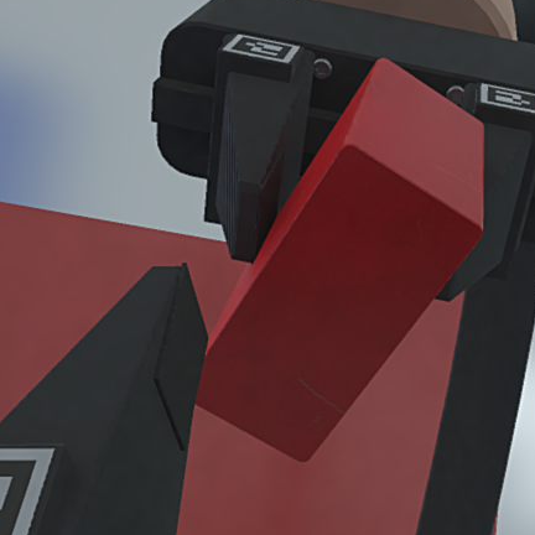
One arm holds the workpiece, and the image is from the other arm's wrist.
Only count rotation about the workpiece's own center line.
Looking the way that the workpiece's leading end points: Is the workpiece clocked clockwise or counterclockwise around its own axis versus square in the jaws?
counterclockwise
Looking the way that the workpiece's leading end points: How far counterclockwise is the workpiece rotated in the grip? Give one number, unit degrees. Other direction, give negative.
22.9
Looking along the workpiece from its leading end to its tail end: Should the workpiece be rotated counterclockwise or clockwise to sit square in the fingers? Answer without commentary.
counterclockwise
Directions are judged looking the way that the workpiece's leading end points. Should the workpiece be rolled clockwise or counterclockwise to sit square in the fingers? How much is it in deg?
clockwise, 22.9°
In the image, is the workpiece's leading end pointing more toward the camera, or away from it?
toward
